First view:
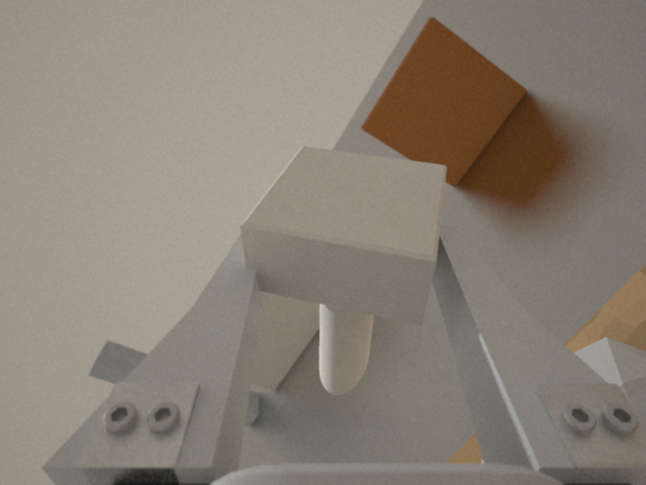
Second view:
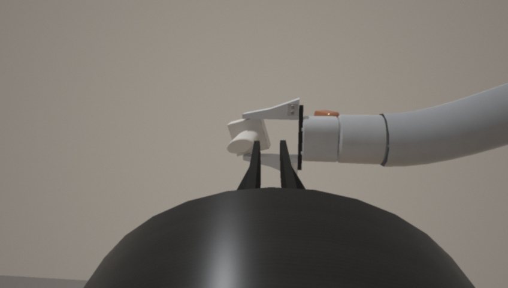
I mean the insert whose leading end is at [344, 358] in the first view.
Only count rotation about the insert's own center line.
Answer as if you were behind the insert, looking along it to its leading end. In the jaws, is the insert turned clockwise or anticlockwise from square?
Clockwise
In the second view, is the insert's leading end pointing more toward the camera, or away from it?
Toward
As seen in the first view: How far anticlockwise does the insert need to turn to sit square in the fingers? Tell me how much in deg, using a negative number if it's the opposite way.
16
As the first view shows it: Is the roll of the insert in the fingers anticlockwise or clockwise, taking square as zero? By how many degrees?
Clockwise, 16°
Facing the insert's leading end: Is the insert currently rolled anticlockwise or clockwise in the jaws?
Anticlockwise
